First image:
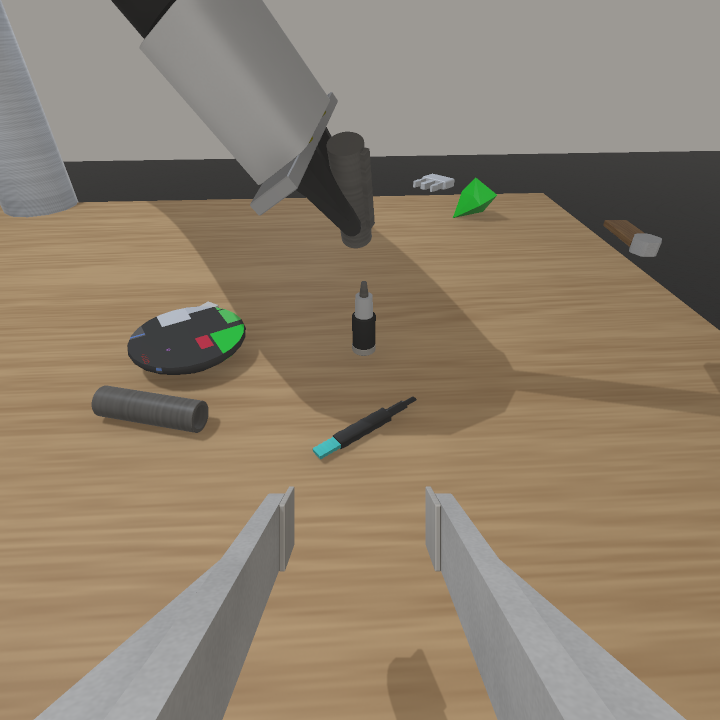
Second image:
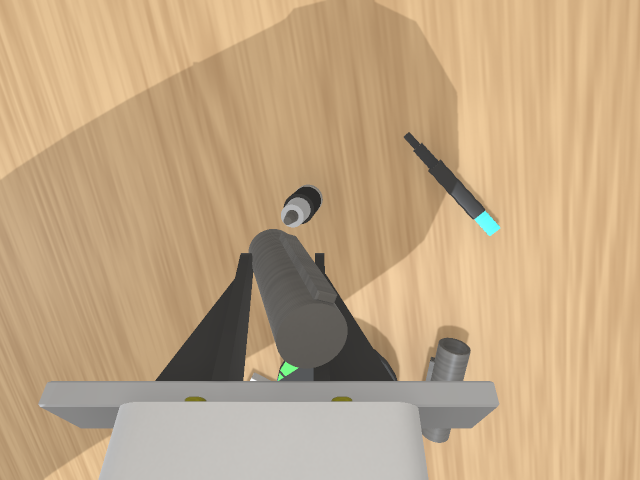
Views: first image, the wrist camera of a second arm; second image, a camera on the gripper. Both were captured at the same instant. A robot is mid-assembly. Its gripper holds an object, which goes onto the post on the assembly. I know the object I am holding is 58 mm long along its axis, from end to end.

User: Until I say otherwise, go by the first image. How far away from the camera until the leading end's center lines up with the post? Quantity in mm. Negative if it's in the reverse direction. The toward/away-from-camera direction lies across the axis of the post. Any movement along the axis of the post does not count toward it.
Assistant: +0.4
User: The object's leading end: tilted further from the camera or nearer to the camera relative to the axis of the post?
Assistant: further
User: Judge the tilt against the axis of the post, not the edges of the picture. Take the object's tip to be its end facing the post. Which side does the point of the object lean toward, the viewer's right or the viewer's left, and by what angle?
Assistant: The viewer's right, 4.5°
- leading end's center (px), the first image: (356, 237)
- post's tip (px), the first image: (363, 282)
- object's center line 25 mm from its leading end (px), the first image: (352, 201)
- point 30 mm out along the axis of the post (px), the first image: (364, 233)
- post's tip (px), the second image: (287, 221)
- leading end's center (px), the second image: (272, 251)
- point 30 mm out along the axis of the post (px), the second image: (267, 242)
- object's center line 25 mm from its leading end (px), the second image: (285, 279)
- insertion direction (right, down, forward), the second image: [0.16, -0.28, 0.95]
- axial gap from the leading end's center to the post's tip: 27.9 mm
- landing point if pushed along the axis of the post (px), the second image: (289, 230)
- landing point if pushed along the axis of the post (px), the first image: (357, 282)
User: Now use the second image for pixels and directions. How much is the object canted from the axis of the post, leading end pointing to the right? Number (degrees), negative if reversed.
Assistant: -24.7
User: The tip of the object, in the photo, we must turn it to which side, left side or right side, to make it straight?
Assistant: right
